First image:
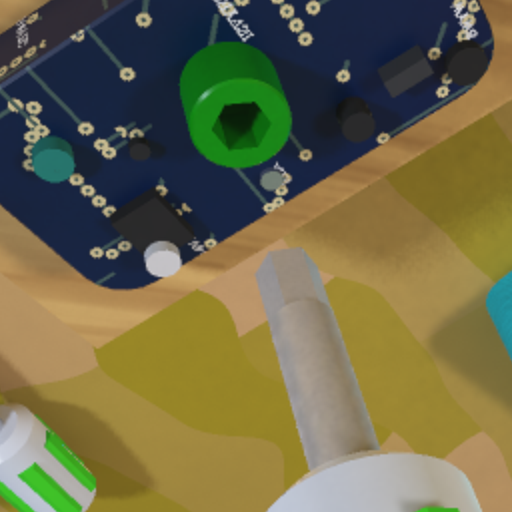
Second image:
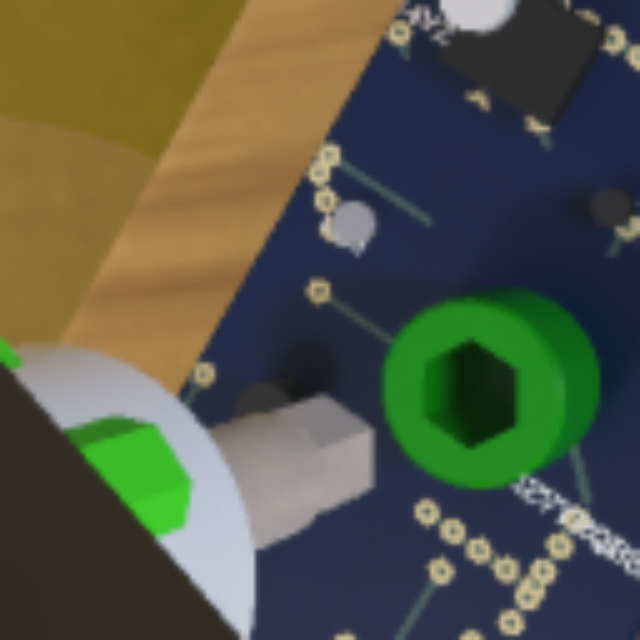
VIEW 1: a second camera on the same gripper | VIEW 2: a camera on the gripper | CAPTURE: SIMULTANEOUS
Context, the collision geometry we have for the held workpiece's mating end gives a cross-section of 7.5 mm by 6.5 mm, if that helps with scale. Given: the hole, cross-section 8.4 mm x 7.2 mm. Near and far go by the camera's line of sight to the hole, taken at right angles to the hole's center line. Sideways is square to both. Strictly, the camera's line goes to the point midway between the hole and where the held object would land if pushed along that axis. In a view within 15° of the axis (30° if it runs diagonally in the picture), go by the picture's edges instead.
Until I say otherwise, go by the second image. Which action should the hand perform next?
It's lined up and straight, so slide it straight in.
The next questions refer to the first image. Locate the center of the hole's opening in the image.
(241, 126)
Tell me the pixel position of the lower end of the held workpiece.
(285, 267)
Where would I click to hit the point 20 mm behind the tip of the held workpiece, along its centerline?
(322, 387)
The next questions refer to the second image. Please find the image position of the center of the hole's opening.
(470, 393)
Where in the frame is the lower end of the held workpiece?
(326, 452)
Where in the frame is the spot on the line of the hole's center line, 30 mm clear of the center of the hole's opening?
(327, 450)
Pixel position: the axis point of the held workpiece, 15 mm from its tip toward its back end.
(236, 487)
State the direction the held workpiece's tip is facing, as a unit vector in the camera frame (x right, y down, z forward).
[0.51, 0.00, 0.86]
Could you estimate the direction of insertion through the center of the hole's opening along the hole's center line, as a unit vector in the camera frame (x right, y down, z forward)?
[0.51, 0.00, 0.86]
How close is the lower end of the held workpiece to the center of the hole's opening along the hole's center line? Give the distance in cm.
3.04 cm
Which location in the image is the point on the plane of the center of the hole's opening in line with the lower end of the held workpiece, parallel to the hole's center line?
(471, 394)
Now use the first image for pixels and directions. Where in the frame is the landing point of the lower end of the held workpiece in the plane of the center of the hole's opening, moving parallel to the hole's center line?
(241, 125)
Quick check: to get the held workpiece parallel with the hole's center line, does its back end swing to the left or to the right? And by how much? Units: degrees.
0°
